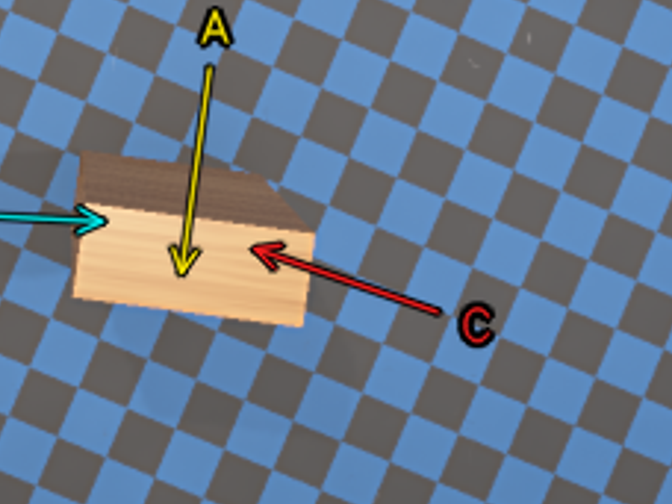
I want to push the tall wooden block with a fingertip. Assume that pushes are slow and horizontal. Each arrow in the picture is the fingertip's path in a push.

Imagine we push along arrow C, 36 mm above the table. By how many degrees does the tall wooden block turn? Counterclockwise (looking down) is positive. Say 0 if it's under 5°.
0
